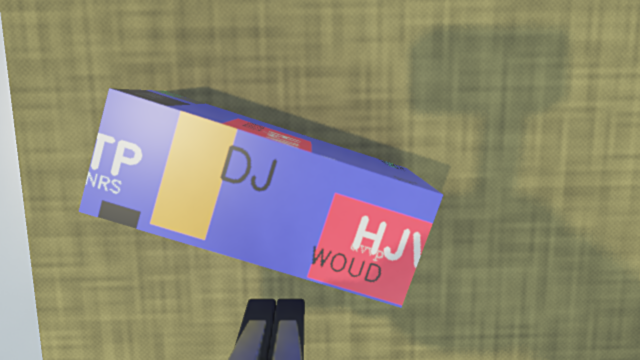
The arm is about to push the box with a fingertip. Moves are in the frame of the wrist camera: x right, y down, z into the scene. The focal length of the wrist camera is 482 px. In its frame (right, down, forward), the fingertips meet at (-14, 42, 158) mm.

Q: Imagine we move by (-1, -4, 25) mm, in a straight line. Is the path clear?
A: Yes

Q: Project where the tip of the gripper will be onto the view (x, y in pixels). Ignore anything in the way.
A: (280, 280)

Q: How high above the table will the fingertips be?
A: 6 mm

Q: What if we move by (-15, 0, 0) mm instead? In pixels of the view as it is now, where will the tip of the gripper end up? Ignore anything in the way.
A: (230, 309)

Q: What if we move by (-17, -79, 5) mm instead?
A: (226, 72)
